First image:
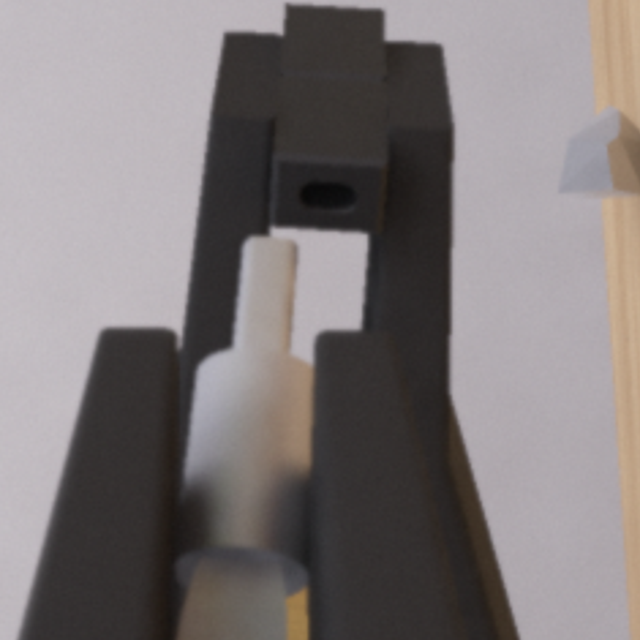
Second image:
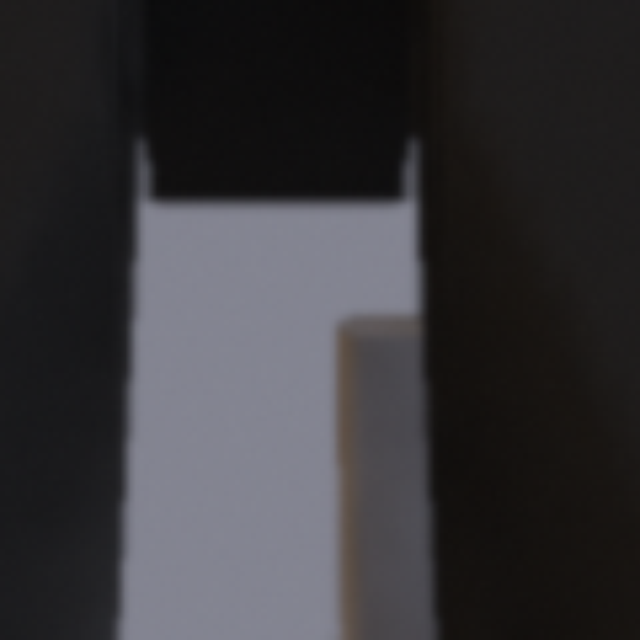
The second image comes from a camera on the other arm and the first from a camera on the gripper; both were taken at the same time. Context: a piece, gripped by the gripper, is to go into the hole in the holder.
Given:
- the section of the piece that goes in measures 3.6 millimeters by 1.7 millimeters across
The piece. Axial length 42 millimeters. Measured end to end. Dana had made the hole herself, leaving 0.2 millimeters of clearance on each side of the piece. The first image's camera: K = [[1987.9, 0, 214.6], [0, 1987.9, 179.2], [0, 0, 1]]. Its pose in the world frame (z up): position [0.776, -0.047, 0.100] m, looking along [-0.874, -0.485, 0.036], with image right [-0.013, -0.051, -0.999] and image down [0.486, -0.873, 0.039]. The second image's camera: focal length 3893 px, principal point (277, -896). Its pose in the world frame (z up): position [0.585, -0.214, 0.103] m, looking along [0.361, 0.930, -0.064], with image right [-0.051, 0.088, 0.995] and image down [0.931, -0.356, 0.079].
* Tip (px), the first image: (271, 245)
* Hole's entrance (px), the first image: (327, 196)
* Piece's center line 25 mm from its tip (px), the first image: (241, 564)
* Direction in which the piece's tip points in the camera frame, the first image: [0.09, -0.71, 0.70]
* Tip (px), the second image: (393, 324)
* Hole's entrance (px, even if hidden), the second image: (277, 152)
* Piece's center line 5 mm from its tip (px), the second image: (395, 480)
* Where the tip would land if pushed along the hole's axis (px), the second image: (395, 163)
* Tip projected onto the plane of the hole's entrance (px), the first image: (275, 200)
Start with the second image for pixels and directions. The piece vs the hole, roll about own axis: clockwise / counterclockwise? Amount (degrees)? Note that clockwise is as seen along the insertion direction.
Counterclockwise, 2°
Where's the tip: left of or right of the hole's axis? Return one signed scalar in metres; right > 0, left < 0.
+0.0036
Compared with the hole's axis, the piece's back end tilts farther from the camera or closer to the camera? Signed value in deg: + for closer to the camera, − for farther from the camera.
+16
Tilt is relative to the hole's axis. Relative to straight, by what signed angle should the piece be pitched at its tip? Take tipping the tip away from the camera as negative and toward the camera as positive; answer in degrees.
+16°
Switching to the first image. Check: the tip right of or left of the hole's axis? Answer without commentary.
Left
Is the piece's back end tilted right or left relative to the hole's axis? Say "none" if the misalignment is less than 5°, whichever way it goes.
none
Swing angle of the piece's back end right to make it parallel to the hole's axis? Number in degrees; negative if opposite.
+1
